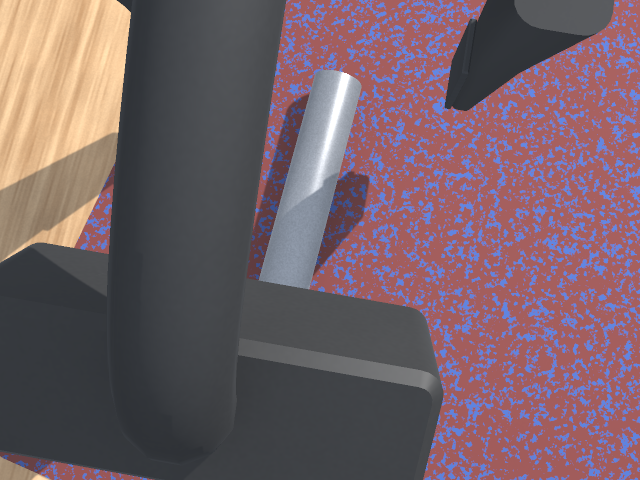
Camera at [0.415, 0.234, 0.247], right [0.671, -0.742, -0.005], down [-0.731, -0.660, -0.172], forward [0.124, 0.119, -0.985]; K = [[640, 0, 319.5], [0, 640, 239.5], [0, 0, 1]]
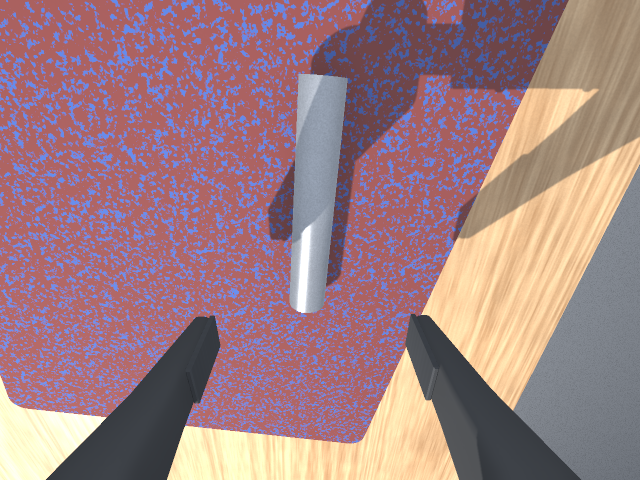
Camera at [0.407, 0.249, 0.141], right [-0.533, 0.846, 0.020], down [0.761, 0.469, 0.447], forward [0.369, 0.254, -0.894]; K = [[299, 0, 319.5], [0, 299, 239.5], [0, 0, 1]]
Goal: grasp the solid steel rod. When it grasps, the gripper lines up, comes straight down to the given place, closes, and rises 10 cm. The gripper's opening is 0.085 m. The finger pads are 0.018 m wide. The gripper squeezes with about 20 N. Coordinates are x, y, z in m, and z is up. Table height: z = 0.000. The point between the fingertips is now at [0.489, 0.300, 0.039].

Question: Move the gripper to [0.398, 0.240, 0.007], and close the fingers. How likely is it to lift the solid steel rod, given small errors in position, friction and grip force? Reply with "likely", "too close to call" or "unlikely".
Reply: too close to call

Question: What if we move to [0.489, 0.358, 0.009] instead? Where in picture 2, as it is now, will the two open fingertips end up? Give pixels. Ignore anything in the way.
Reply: [326, 333] and [469, 332]

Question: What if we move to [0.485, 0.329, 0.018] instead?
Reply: [284, 319] and [444, 318]

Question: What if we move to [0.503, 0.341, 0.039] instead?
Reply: [283, 382] and [452, 380]

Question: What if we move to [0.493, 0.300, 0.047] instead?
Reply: [208, 350] and [406, 348]

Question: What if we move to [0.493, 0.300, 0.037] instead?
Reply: [214, 334] and [400, 333]

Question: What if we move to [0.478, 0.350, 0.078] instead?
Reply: [329, 444] and [561, 441]
